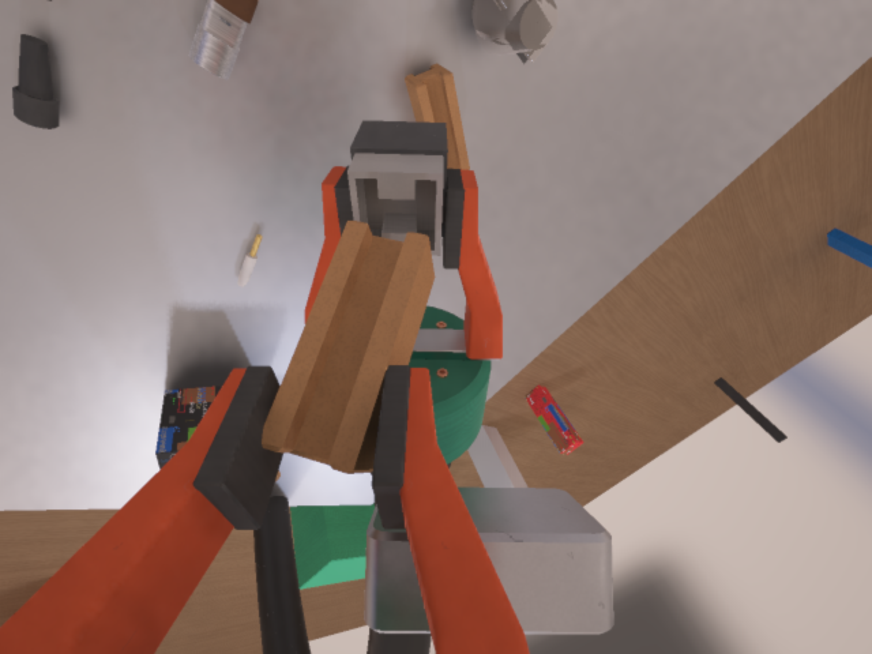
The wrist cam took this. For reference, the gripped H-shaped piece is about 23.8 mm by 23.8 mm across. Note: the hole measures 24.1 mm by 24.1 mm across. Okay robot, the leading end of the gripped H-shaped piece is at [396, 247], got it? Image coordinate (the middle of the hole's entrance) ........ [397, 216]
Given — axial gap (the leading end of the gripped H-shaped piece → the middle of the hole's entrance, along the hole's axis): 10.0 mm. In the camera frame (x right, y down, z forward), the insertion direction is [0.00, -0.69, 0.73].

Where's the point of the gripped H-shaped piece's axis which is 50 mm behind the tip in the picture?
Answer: [340, 407]
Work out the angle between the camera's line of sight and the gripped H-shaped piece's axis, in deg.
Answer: 63 degrees
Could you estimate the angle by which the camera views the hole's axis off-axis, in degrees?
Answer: 28 degrees
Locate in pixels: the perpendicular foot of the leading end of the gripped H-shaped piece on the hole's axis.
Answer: [395, 233]
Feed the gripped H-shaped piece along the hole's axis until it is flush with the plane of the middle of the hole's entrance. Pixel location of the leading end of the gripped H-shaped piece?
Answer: [398, 231]
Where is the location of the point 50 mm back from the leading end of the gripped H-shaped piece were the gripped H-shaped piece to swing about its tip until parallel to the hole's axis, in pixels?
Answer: [378, 374]
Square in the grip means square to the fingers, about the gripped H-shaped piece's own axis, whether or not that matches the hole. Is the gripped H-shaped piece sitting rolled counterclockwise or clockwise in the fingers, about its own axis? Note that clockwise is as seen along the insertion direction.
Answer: Counterclockwise
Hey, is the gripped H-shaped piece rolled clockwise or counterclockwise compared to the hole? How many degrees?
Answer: Counterclockwise, 2 degrees
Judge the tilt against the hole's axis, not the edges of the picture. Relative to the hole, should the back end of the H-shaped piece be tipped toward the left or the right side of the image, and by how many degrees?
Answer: Toward the right side, 10 degrees
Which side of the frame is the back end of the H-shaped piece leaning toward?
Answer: Left
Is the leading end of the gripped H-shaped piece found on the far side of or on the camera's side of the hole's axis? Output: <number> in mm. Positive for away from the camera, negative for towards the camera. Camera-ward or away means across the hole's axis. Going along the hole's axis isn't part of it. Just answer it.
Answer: 5.0
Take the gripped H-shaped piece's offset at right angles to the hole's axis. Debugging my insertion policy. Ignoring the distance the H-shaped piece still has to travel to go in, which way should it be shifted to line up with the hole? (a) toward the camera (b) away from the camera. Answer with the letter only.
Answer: a
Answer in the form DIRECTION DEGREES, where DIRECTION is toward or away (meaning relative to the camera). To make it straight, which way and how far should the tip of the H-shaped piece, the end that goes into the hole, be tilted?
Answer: away 30
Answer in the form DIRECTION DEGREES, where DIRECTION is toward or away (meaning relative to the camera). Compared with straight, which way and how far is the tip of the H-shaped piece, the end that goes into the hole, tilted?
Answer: toward 30
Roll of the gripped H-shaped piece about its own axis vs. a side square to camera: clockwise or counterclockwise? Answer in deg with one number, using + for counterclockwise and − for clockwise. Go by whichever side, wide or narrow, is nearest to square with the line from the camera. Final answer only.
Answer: 19
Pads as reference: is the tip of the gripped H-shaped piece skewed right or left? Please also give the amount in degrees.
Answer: Right, 16 degrees
